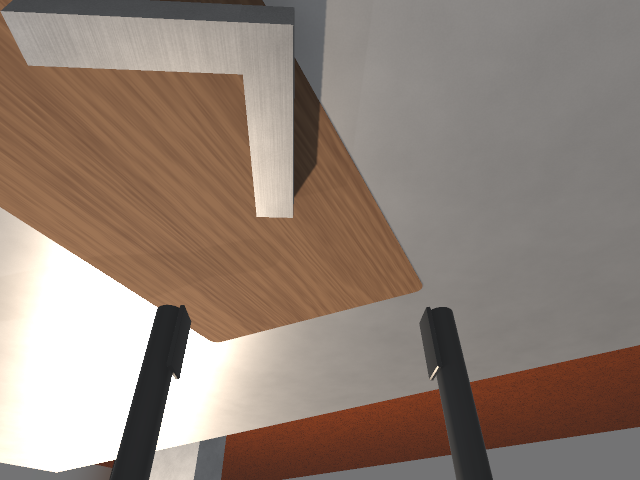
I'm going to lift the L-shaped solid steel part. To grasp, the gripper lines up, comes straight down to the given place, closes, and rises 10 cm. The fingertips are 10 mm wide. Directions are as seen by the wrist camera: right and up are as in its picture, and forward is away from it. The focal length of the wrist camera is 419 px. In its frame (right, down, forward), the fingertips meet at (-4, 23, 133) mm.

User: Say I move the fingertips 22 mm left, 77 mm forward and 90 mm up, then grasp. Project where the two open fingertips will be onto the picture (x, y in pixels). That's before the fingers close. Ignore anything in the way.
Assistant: (192, 105) and (340, 108)

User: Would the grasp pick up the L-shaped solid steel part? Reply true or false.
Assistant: true
